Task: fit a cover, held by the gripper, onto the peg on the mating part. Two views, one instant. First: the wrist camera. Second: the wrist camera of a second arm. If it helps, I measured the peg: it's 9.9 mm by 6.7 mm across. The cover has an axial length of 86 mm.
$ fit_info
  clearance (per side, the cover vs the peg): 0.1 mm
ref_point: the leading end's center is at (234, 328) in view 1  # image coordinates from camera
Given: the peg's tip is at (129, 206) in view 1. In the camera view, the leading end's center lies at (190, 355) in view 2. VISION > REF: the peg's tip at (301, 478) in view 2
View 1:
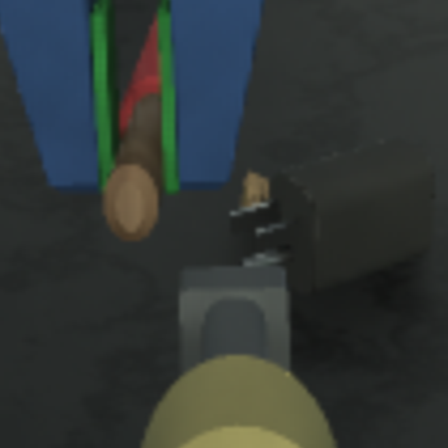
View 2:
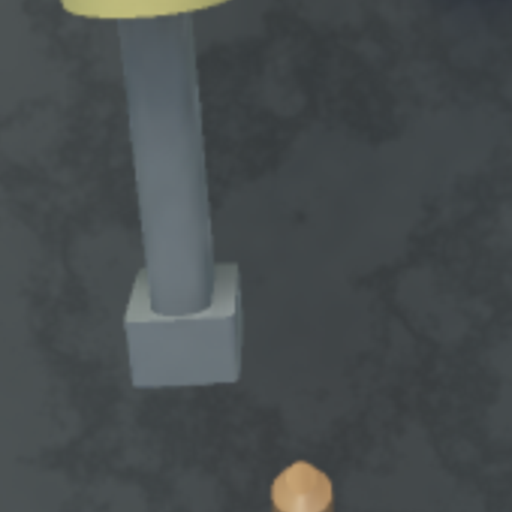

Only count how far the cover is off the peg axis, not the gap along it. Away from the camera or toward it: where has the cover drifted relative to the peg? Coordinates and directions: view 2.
Away from it
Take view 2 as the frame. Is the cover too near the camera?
No
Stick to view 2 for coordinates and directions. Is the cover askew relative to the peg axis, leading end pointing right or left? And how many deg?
right, 1°
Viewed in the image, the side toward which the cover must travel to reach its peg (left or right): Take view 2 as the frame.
Right
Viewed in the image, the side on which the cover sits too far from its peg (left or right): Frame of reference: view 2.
Left
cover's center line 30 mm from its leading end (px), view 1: (237, 434)
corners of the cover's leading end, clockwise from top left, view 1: (180, 267), (285, 264), (287, 388), (185, 391)
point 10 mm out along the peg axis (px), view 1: (123, 230)
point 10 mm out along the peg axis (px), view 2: (298, 398)
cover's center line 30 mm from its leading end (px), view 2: (165, 109)
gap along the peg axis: 9.3 mm
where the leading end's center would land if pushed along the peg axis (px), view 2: (195, 424)
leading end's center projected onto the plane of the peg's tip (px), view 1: (235, 301)
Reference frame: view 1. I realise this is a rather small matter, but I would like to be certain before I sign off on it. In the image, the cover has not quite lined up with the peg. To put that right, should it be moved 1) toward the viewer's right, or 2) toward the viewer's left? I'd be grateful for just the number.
2
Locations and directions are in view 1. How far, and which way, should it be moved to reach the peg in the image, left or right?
14.5 mm left
